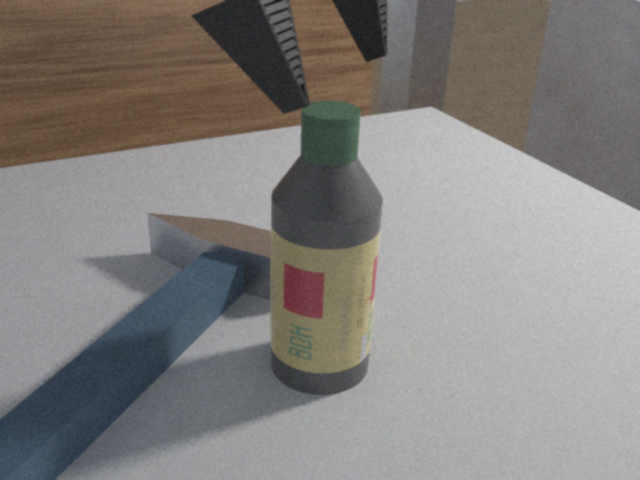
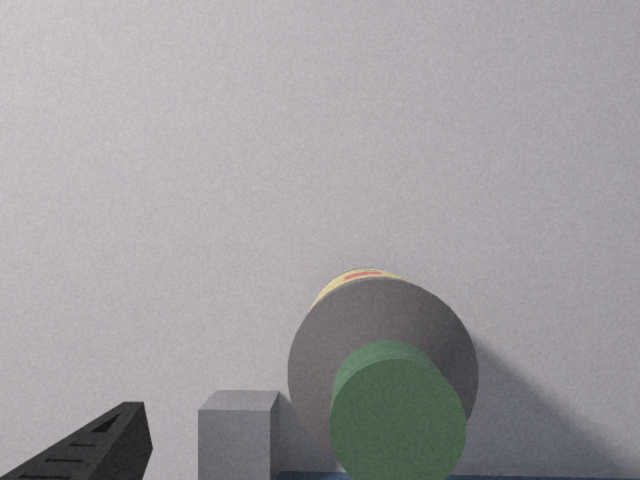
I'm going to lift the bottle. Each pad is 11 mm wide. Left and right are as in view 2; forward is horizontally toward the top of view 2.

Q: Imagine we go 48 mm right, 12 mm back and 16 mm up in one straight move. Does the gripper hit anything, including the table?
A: No
